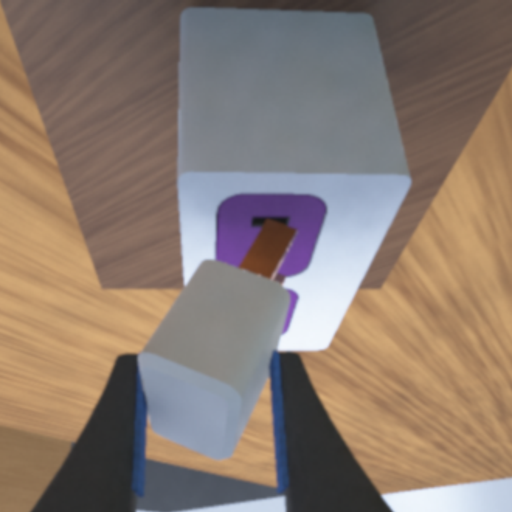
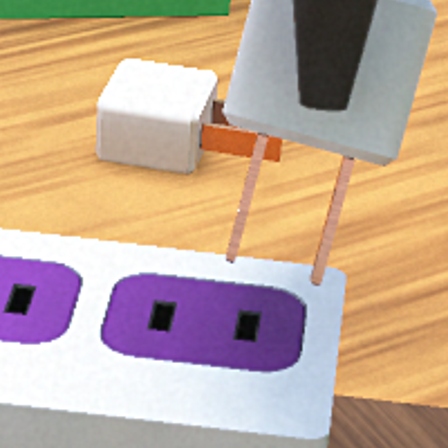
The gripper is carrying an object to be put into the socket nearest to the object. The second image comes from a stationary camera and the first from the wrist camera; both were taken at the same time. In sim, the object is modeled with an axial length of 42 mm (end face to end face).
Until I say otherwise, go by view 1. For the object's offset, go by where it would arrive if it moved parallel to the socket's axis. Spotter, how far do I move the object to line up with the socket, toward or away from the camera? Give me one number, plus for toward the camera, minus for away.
-9 mm

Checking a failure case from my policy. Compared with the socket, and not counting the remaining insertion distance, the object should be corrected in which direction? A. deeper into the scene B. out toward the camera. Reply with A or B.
A

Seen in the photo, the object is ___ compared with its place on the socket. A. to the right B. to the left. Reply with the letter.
A

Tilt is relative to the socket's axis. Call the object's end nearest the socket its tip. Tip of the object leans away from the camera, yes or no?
Yes

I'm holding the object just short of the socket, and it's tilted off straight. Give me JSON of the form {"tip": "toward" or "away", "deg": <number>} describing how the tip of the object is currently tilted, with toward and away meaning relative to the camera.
{"tip": "away", "deg": 14.1}

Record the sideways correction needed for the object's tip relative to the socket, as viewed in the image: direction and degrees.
Left, 23.5°
